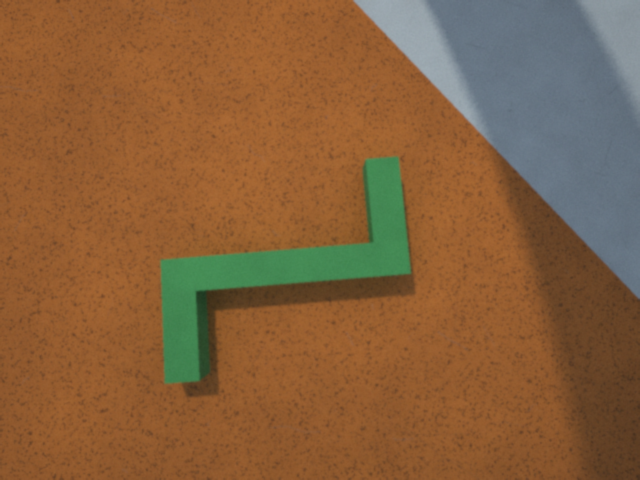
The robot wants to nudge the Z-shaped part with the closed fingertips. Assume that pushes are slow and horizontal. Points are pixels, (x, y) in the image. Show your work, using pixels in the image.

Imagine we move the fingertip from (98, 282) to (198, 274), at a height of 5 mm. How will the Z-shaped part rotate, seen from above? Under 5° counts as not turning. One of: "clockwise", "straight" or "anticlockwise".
Center of mass: (286, 267)
The line of the push goes through the center of mass.
That leaves almost no lever to turn it.
Answer: straight
